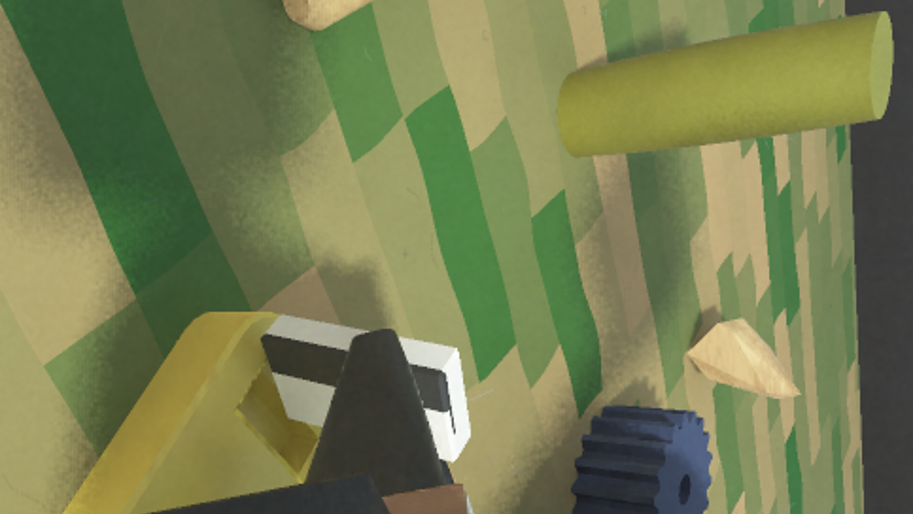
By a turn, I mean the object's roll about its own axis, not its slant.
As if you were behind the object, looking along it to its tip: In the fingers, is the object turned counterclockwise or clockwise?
Clockwise

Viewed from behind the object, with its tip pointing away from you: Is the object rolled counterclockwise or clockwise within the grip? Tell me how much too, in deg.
Clockwise, 11°
